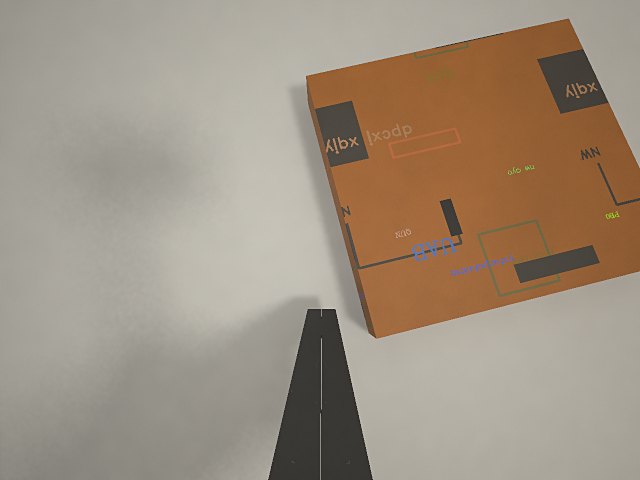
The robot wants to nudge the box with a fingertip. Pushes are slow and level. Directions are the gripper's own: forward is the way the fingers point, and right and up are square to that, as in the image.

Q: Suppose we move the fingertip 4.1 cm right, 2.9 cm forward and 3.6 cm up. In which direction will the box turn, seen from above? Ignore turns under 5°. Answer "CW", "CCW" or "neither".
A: neither
